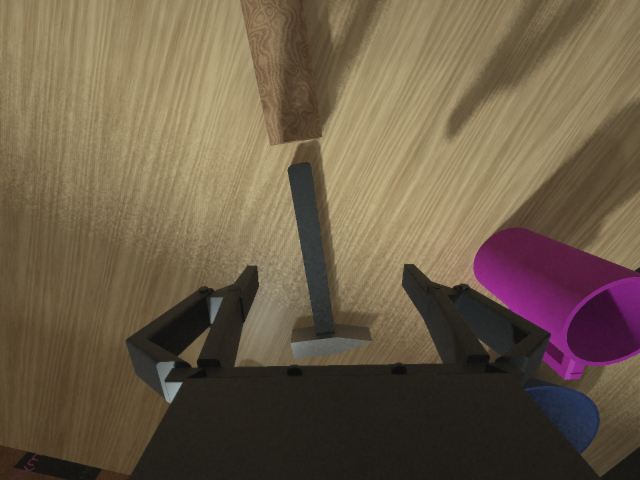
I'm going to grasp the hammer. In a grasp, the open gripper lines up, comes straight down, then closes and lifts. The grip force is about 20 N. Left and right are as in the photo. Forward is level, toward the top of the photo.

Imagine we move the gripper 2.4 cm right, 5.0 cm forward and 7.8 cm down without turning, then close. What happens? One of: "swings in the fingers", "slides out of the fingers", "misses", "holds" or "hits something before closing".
hits something before closing

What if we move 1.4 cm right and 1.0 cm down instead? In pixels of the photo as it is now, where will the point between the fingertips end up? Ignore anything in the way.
(350, 269)

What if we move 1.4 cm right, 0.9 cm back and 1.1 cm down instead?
(350, 279)

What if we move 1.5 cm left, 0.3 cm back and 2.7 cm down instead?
(309, 262)

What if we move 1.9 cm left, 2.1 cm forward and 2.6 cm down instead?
(302, 232)

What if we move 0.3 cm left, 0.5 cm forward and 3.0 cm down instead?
(324, 251)

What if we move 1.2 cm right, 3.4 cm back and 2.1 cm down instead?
(343, 301)

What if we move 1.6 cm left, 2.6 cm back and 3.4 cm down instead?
(307, 284)

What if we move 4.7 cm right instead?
(403, 275)
